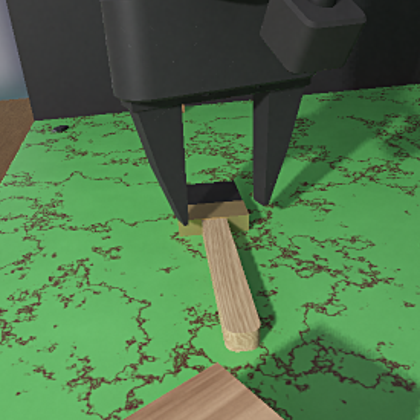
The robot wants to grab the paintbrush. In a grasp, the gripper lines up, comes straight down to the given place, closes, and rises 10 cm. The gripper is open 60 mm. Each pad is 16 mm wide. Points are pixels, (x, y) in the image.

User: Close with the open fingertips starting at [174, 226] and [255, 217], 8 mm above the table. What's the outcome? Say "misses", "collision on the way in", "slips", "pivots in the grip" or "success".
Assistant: success
